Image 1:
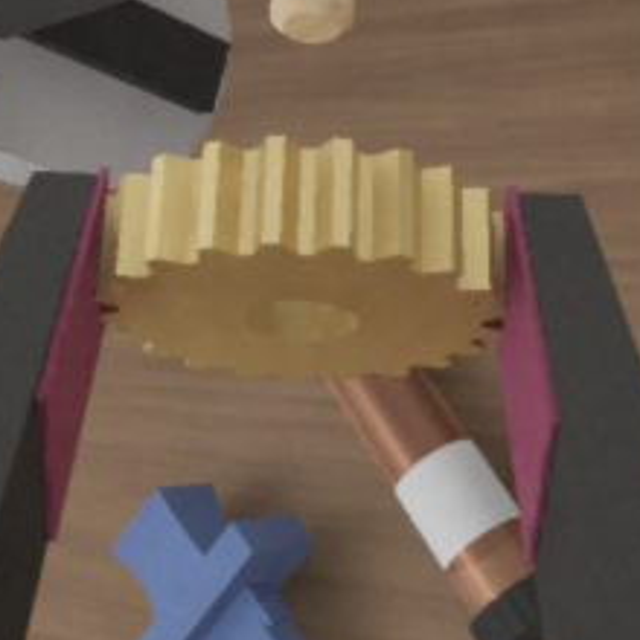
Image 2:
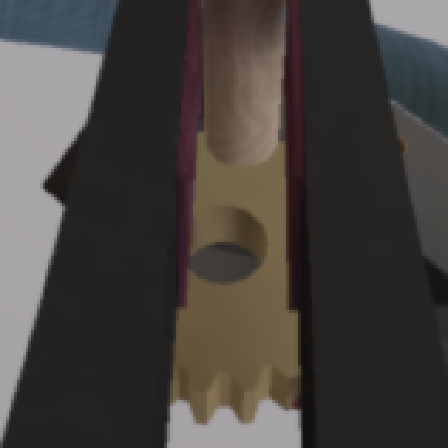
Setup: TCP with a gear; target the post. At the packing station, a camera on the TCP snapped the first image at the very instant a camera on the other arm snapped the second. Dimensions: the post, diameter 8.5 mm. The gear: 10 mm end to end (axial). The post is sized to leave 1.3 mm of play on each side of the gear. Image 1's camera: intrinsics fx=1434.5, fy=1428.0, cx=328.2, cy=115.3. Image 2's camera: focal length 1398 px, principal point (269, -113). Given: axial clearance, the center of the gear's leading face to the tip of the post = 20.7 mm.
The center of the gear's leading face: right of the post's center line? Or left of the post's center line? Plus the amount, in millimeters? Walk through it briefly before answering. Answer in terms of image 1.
Leading end at (304, 225), post at (311, 28)
Gap along the axis ≈ 20.7 mm
Pushed straight on, it lands at (312, 42)
Its miss has a component of 2.1 px right
Scale that way ≈ 9.71 px/mm
Offset = 2.1 / 9.71 = 0.2 mm
=> right, 0.2 mm
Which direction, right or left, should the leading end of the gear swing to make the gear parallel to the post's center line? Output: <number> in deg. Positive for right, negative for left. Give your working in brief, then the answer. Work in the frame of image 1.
Leading end at (304, 225)
10 mm back along its center line: (300, 322)
If it were straight, that would be at (300, 322)
The difference has a component of 0.6 px right
At about 10.64 px/mm, that's 0.6 / 10.64 = 0.1 mm
Its tail end leans asin(0.1 / 10) = 1° that way, so its leading end points left
=> 1
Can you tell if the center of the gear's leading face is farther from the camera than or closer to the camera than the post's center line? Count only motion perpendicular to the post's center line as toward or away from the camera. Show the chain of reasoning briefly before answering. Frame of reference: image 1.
Image 1: leading end at (304, 225), post at (311, 28)
Image 2: leading end at (223, 243), post at (241, 142)
Let g be the gap along the axis, d the offset away from image 1's camera, and s the offset to the right in image 1
s ≈ 0.2 mm
In image 1 it looks 19.1 mm out along the axis: 0.86 g + 0.51 d = 19.1
In image 2 it looks -1.9 mm across the axis (right is positive): -0.66 d - 0.75 s = -1.9
Solving: g = 20.6 mm, d = 2.7 mm
=> farther
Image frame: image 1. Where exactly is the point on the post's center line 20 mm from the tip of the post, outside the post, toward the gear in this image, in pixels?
(303, 207)
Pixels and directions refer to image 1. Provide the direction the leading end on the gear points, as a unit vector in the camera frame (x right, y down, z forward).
[0.03, -0.89, 0.46]
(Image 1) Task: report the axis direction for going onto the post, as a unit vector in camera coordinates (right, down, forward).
[0.03, -0.89, 0.46]
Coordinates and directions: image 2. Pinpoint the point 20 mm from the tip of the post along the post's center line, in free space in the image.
(239, 227)
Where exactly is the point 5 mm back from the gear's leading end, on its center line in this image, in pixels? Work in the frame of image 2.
(223, 262)
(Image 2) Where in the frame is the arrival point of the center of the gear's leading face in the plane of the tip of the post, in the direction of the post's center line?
(224, 155)
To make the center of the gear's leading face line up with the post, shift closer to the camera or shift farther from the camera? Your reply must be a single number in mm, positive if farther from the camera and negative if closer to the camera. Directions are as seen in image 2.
1.9
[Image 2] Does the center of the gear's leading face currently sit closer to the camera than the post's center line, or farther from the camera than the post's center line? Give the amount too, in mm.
closer, 1.9 mm
